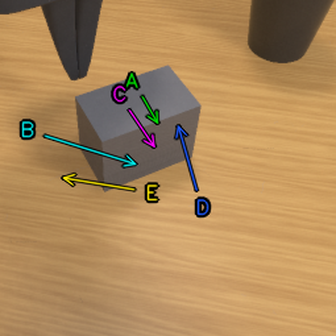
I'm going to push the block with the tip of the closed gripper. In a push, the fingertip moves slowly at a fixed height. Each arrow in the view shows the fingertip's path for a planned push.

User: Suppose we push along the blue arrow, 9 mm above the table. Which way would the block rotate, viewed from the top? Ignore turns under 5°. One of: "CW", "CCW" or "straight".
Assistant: CCW
